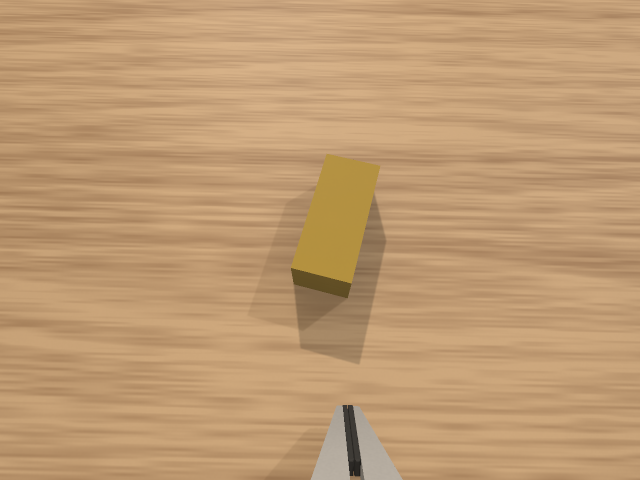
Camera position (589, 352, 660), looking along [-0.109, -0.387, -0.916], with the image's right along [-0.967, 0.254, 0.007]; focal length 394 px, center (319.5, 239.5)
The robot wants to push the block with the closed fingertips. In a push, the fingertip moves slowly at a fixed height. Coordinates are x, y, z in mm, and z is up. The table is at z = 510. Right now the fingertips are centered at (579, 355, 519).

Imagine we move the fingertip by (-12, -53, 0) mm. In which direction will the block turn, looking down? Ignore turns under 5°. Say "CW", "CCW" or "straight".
straight
